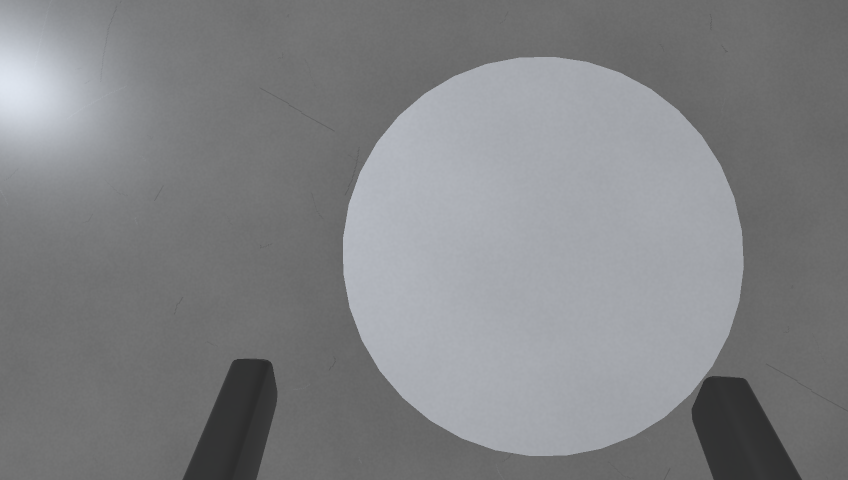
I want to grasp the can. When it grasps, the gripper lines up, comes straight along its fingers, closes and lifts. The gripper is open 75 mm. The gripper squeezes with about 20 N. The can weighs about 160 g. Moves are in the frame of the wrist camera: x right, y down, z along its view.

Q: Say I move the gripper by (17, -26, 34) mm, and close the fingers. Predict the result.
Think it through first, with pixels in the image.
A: Open fingertips: (383, 236) and (706, 247)
Their height above the table: 23 mm
Way in: a finger hits the can at (368, 309).
Answer: A finger hits the can on the way in.

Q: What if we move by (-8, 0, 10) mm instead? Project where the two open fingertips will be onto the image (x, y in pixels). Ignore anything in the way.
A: (249, 367) and (633, 381)
